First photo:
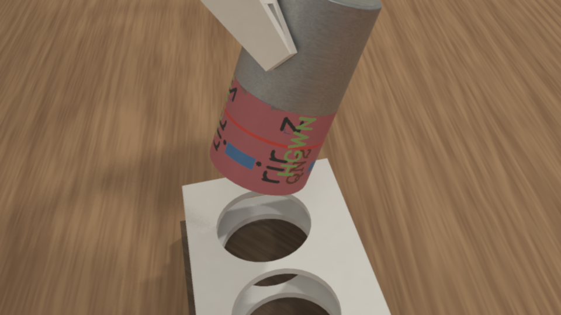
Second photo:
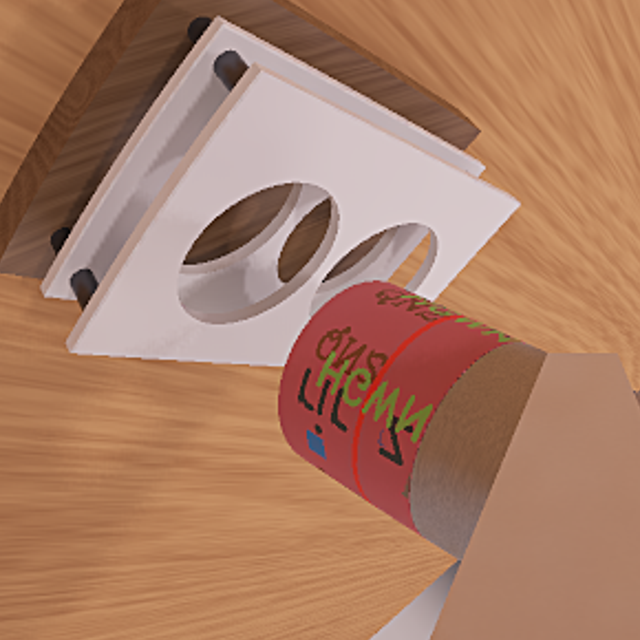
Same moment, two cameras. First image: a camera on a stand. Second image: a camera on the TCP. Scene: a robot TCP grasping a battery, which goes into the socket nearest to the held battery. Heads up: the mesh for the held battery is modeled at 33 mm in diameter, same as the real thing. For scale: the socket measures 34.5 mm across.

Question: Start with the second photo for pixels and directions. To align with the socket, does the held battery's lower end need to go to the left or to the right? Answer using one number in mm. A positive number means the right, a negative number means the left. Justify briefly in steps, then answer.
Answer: Leading end at (353, 373), socket at (260, 256)
Gap along the axis ≈ 30.0 mm
Pushed straight in, it lands at (266, 254)
Its miss has a component of 5.9 px to the right
Scale that way ≈ 5.42 px/mm
Offset = 5.9 / 5.42 = 1.1 mm
=> -1.1

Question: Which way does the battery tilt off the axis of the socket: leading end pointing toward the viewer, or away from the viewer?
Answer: Away

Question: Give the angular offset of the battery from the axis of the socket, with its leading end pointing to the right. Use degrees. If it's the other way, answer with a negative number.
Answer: -18

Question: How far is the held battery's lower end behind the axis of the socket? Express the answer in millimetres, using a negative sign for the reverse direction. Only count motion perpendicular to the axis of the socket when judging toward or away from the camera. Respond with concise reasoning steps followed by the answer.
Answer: The second photo: leading end at (353, 373), socket at (260, 256)
The first photo: leading end at (258, 164), socket at (263, 223)
Let g be the gap along the axis, d the offset away from the second photo's camera, and s the offset to the right in the second photo
s ≈ 1.1 mm
In the second photo it looks 24.8 mm out along the axis: 0.82 g + 0.58 d = 24.8
In the first photo it looks 19.0 mm out along the axis: 0.65 g - 0.7 d - 0.28 s = 19.0
Solving: g = 30.0 mm, d = 0.3 mm
=> +0.3
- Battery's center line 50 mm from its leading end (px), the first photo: (311, 20)
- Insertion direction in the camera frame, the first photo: [0.06, 0.73, 0.68]
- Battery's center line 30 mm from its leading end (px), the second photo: (491, 449)
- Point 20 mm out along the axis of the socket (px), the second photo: (316, 334)
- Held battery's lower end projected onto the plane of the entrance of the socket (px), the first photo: (266, 224)
